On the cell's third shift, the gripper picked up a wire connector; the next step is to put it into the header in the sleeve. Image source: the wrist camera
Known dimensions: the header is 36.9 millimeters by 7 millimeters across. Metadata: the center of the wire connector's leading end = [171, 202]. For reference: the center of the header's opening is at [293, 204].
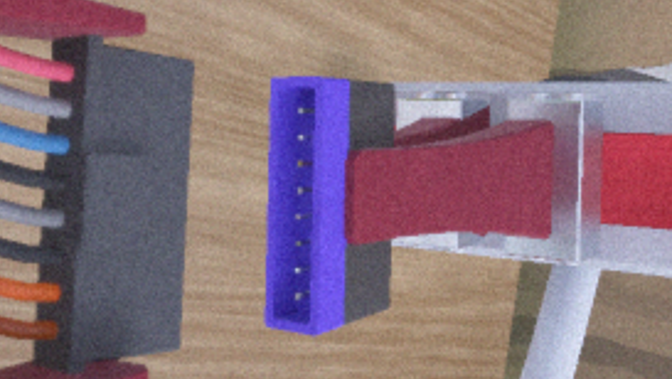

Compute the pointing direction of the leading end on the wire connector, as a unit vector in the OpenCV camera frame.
[0.65, 0.08, 0.76]

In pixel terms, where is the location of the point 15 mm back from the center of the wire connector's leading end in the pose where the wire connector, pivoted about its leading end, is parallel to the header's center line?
[83, 212]

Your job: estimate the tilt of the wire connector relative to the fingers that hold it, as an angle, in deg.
9 degrees

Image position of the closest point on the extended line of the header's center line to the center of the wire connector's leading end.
[166, 220]

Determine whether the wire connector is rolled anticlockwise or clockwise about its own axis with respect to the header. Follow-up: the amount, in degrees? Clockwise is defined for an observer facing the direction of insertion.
Anticlockwise, 2 degrees

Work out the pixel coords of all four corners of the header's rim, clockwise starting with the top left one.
[278, 86], [315, 86], [309, 325], [272, 318]

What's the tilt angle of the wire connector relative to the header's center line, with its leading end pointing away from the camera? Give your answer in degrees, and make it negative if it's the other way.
-7

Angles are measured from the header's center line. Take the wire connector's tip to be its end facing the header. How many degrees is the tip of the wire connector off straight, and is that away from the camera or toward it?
7°, toward the camera

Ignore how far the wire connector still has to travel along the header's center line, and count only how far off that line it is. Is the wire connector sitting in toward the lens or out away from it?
in

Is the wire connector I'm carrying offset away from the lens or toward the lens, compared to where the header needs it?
It's offset toward the lens.

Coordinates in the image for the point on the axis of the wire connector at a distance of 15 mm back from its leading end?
[72, 200]

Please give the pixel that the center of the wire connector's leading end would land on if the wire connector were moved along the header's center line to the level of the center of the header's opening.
[298, 189]

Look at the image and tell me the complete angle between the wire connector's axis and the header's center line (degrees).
9 degrees
